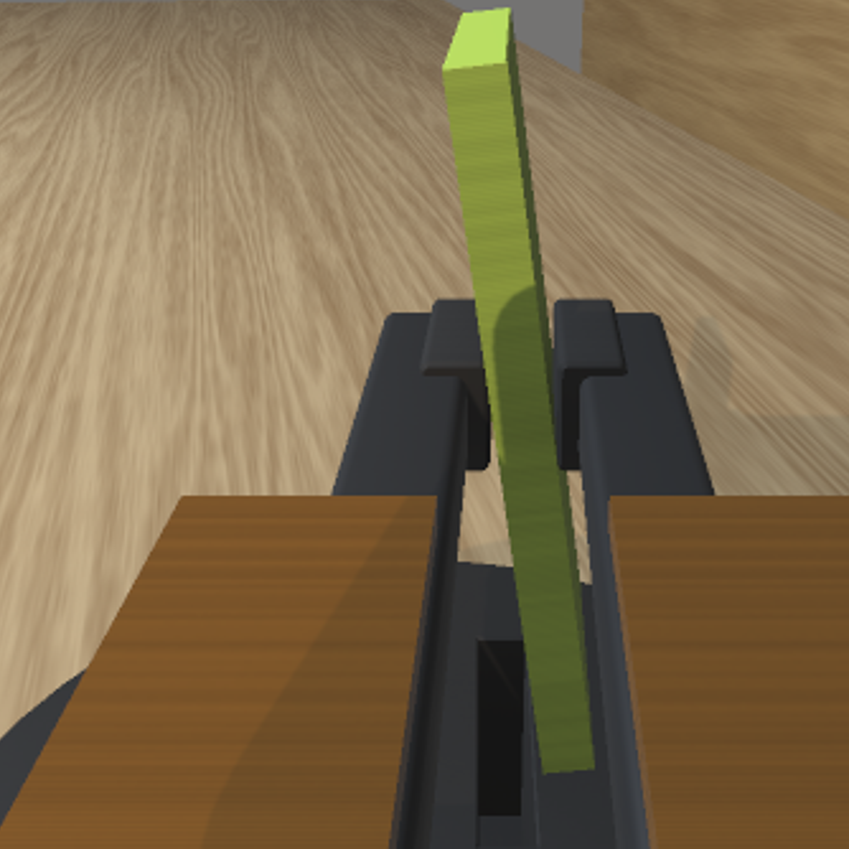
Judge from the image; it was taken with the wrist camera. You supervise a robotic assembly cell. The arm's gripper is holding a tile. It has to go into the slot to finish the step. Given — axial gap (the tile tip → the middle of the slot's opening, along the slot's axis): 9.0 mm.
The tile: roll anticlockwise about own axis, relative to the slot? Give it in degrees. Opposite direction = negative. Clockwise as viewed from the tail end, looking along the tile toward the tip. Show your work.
Across its tip, its midline runs from (540, 667) to (586, 663)
Matched to the slot, that would run from (540, 668) to (586, 662)
So it's rolled about 2° clockwise
Answer: -2
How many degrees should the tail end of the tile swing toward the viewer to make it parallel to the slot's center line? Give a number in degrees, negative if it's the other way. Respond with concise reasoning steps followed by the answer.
If it were straight, the tile would be seen about 51° from end-on
It's seen about 50° from end-on
Its tail end leans 51 - 50 = 1° toward the viewer, so its tip points away from the viewer
Answer: -1
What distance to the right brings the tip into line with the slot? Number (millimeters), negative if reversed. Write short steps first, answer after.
Tip at (563, 665), slot at (504, 729)
Gap along the axis ≈ 9.0 mm
Pushed straight in, it lands at (561, 718)
Its miss has a component of 56.6 px to the right
Scale that way ≈ 7.14 px/mm
Offset = 56.6 / 7.14 = 7.9 mm
Answer: -7.9
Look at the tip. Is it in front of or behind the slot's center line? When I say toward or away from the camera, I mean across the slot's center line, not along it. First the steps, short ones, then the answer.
Tip at (563, 665), slot at (504, 729)
Gap along the axis ≈ 9.0 mm
Pushed straight in, it lands at (561, 718)
Its miss has a component of 13.7 px away from the viewer
Scale that way ≈ 5.21 px/mm
Offset = 13.7 / 5.21 = 2.6 mm
Answer: behind
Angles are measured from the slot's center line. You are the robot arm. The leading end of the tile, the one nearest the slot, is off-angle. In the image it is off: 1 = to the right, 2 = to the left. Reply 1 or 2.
1
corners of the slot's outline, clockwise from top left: (479, 638), (525, 638), (537, 844), (478, 845)
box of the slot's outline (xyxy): [478, 638, 537, 845]
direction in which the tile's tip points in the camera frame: [0.12, 0.94, 0.33]
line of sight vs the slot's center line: 48°
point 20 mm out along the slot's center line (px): (506, 608)
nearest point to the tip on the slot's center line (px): (505, 676)
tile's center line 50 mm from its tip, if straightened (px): (575, 332)
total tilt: 8°
